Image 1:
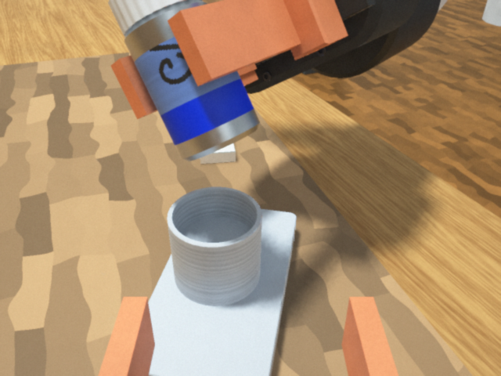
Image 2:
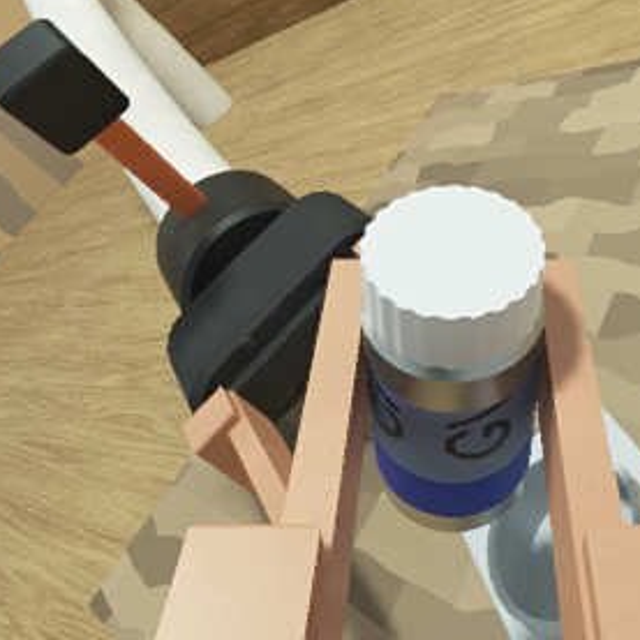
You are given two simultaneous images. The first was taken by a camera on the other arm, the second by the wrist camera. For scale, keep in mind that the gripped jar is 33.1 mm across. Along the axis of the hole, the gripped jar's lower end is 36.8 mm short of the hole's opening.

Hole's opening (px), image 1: [214, 213]
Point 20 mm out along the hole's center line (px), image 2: [515, 486]
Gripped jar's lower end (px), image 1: [222, 144]
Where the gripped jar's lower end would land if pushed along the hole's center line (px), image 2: [539, 535]
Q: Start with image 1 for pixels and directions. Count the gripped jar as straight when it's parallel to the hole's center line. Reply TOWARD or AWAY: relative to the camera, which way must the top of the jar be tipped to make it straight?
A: TOWARD
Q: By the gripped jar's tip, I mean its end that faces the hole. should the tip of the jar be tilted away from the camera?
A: yes
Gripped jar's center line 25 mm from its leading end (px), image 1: [194, 83]
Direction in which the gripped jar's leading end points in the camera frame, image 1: [0.41, 0.89, 0.18]
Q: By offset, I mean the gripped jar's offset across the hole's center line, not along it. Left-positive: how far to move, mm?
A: 4 mm
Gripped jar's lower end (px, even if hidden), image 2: [452, 456]
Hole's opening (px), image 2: [559, 528]
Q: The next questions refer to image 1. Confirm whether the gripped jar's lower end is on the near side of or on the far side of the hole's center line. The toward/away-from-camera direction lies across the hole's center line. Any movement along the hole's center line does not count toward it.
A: Near side
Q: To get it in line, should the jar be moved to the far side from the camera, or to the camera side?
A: To the far side from the camera, 4 mm.
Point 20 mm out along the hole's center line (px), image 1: [213, 176]
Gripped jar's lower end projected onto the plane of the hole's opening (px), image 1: [224, 218]
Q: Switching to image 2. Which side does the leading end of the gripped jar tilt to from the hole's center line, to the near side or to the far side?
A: Far side
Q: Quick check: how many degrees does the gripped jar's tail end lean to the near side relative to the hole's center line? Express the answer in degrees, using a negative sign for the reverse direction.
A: 25
